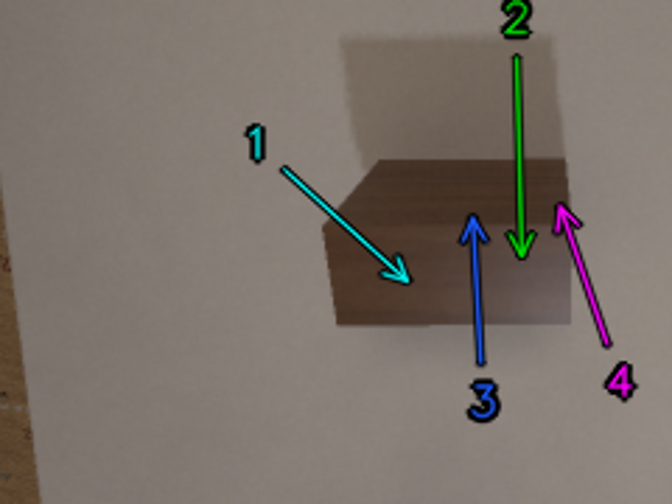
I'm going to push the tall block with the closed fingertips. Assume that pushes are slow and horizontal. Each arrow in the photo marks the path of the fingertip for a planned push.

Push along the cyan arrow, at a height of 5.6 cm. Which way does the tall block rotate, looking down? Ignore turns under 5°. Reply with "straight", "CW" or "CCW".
CCW
